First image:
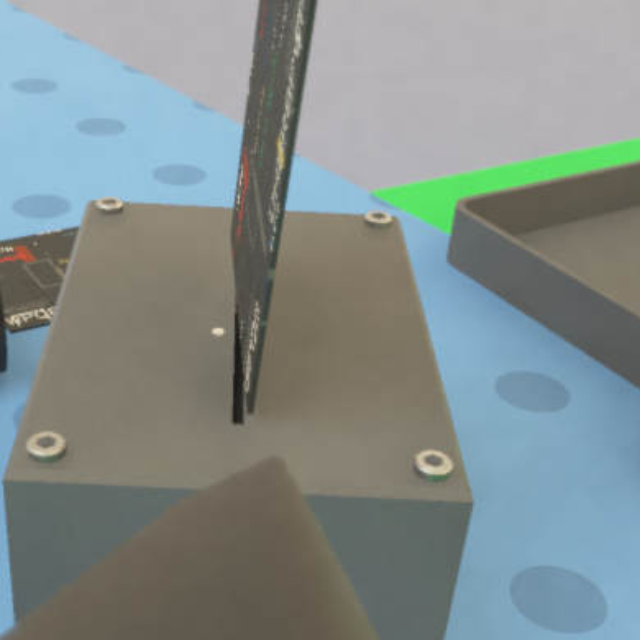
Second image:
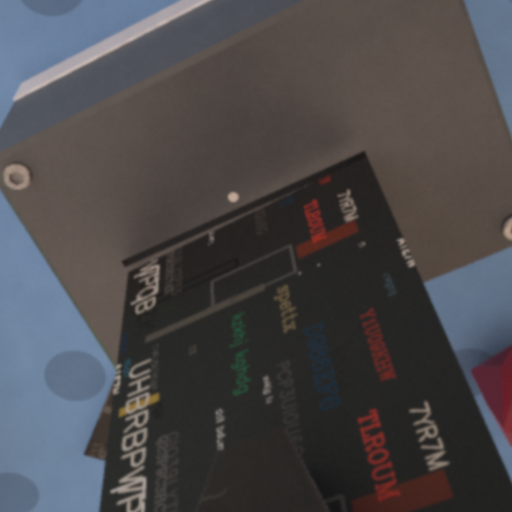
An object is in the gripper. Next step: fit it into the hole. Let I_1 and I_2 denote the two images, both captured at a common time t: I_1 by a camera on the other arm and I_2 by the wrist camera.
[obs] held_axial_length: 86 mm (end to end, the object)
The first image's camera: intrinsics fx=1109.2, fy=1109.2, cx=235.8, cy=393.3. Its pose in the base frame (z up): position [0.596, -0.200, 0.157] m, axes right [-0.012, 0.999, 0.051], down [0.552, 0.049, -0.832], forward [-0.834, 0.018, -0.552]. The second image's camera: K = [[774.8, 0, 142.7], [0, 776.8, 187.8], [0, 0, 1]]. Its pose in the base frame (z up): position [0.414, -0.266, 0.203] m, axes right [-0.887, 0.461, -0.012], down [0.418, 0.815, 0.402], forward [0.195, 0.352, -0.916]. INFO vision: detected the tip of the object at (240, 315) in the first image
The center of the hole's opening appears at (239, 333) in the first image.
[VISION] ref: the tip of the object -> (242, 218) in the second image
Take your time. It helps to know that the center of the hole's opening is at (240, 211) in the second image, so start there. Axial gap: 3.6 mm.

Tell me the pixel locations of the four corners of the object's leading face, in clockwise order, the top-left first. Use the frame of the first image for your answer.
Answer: (230, 239), (235, 239), (252, 409), (246, 409)
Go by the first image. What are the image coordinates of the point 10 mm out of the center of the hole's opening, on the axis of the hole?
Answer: (242, 282)
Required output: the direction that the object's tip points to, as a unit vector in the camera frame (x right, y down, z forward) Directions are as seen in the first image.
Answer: [-0.11, 0.78, 0.61]
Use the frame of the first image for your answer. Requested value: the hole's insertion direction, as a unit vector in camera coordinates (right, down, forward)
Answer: [-0.05, 0.83, 0.55]
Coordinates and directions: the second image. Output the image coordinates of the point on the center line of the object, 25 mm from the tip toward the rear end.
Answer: (250, 293)
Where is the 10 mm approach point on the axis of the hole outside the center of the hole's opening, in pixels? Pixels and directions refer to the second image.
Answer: (245, 233)
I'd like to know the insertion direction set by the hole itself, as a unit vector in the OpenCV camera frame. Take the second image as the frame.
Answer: [0.01, -0.40, 0.92]
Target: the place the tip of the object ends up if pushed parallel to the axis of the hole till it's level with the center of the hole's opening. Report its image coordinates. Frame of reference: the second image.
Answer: (240, 210)
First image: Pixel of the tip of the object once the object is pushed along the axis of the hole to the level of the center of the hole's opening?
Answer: (239, 333)
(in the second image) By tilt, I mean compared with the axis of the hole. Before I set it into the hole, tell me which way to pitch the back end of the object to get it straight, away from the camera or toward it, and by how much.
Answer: Toward the camera by 4°
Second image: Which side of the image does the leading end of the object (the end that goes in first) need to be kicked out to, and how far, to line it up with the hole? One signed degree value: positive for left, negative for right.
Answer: 4°
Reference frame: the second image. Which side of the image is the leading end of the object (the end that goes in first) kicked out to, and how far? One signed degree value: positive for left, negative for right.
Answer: -4°
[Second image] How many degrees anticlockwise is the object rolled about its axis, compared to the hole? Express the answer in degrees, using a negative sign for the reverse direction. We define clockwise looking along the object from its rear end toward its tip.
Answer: 4
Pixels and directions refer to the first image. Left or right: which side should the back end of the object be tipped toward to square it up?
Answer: Left
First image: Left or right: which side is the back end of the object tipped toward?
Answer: Right
